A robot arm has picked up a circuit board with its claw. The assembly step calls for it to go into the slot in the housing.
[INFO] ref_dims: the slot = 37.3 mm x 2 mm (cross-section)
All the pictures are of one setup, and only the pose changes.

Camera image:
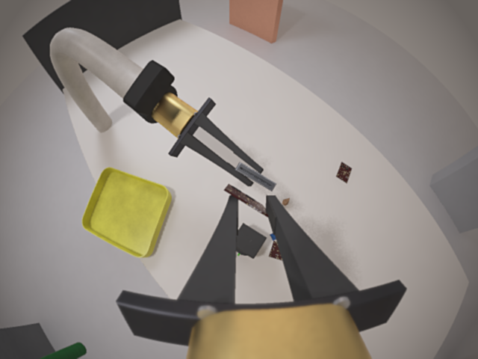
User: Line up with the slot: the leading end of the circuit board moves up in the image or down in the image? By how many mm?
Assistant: up, 16 mm
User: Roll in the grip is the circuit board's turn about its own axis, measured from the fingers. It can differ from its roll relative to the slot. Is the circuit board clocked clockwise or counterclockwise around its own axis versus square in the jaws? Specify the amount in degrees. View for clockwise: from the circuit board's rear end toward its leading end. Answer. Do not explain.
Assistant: clockwise, 31.6°
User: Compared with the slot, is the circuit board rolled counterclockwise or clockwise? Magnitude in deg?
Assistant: clockwise, 1.7°
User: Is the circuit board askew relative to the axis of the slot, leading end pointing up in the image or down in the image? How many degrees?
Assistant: up, 0.4°
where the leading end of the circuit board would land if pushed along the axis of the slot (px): (247, 192)
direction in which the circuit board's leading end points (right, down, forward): [0.01, -0.04, 1.00]

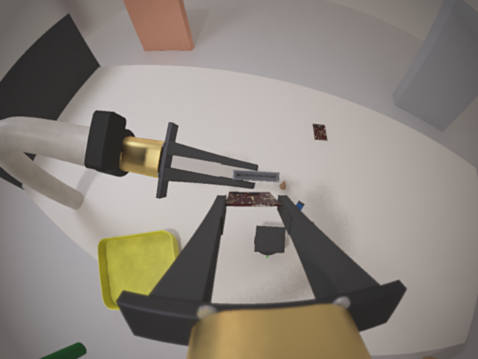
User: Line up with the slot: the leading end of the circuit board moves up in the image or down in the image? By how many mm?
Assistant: up, 15 mm
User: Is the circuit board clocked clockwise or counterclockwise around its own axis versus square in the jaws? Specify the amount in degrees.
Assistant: 0.0°
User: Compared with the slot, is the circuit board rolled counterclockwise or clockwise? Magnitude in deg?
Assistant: counterclockwise, 2.6°
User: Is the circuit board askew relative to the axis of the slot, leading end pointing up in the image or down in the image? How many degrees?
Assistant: up, 3.3°
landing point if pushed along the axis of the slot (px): (248, 191)
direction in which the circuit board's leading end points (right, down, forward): [0.00, -0.10, 1.00]
